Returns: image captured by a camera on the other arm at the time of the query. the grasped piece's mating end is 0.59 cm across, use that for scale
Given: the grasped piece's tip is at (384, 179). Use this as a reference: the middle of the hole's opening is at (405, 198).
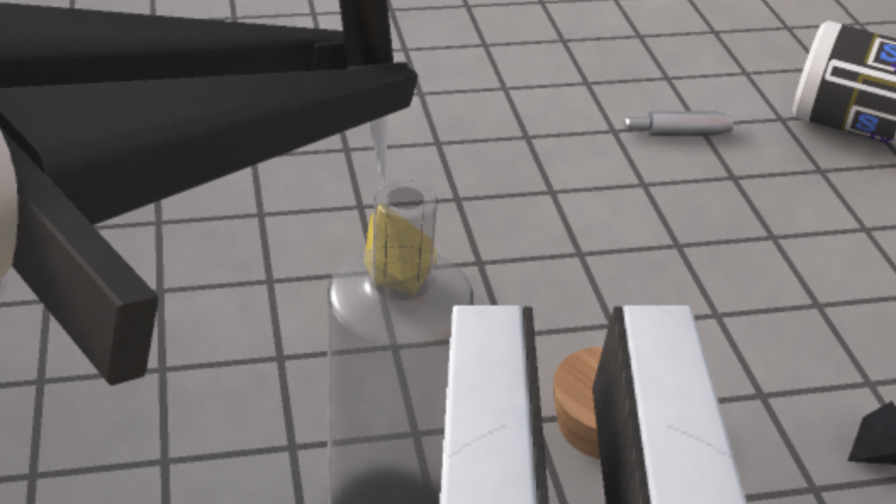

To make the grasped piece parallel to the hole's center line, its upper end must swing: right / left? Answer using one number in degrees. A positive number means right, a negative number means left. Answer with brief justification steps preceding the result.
Bottom at (384, 179)
30 mm back along its center line: (371, 68)
If it were straight, that would be at (388, 68)
The difference has a component of 17.7 px left
At about 4.61 px/mm, that's 17.7 / 4.61 = 3.8 mm
Its upper end leans asin(3.8 / 30) = 7° that way, so its bottom points right
Answer: 7
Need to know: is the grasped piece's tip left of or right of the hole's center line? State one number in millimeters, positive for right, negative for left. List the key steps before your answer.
Bottom at (384, 179), hole at (405, 198)
Gap along the axis ≈ 0.2 mm
Pushed straight in, it lands at (384, 180)
Its miss has a component of 22.1 px left
Scale that way ≈ 4.33 px/mm
Offset = 22.1 / 4.33 = 5.1 mm
Answer: -5.1
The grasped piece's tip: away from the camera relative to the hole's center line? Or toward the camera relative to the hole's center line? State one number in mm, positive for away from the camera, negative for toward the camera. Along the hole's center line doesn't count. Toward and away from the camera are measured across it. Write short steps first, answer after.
Bottom at (384, 179), hole at (405, 198)
Gap along the axis ≈ 0.2 mm
Pushed straight in, it lands at (384, 180)
Its miss has a component of 16.6 px away from the camera
Scale that way ≈ 2.62 px/mm
Offset = 16.6 / 2.62 = 6.3 mm
Answer: 6.3
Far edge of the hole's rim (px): (406, 187)
